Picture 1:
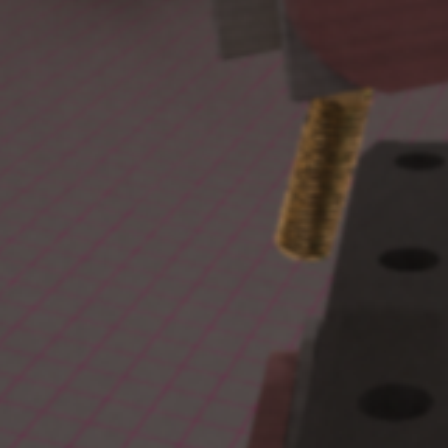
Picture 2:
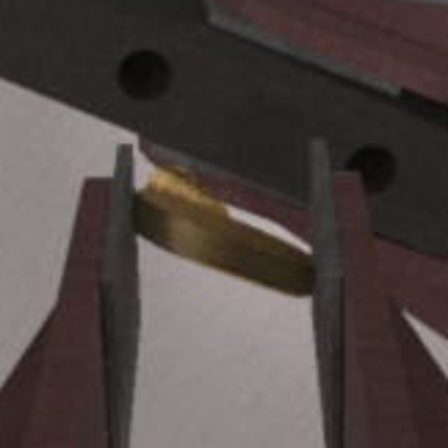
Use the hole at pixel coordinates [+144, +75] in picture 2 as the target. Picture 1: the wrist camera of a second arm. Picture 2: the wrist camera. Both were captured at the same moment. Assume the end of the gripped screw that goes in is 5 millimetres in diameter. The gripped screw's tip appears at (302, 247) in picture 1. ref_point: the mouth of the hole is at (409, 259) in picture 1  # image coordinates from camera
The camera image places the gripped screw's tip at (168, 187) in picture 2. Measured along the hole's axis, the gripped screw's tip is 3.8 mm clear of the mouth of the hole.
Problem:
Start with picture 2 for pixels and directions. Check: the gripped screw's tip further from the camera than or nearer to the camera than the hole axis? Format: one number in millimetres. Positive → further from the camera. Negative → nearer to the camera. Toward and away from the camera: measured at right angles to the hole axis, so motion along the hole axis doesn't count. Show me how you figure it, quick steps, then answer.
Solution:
Picture 2: leading end at (168, 187), hole at (144, 75)
Picture 1: leading end at (302, 247), hole at (409, 259)
Let g be the gap along the axis, d the offset away from picture 2's camera, and s the offset to the right in picture 2
s ≈ 1.7 mm
In picture 2 it looks 11.6 mm out along the axis: 0.35 g + 0.94 d - 0.01 s = 11.6
In picture 1 it looks 1.0 mm out along the axis: 0.92 g - 0.17 d - 0.36 s = 1.0
Solving: g = 3.8 mm, d = 11.0 mm
So: 11.0
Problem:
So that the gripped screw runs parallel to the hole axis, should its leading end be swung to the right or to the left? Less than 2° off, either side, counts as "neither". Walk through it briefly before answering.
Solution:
Leading end at (168, 187)
20 mm back along its center line: (218, 237)
If it were straight, that would be at (175, 282)
The difference has a component of 45.3 px to the right
At about 11.13 px/mm, that's 45.3 / 11.13 = 4.1 mm
Its tail end leans asin(4.1 / 20) = 12° that way, so its leading end points to the left
So: Right
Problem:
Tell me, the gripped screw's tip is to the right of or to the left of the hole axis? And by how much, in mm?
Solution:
Right, 1.7 mm
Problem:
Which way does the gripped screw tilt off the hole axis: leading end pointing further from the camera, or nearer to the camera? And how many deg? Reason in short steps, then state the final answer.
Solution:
Leading end at (168, 187)
20 mm back along its center line: (218, 237)
If it were straight, that would be at (175, 282)
The difference has a component of 36.8 px nearer to the camera
At about 10.09 px/mm, that's 36.8 / 10.09 = 3.6 mm
Its tail end leans asin(3.6 / 20) = 10° that way, so its leading end points further from the camera
So: Further, 10°
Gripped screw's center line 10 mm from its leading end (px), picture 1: (329, 144)
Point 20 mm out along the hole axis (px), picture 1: (409, 45)
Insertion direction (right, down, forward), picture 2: [-0.08, -0.26, 0.96]
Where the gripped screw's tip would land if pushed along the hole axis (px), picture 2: (167, 172)
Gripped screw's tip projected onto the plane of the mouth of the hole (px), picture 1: (303, 288)
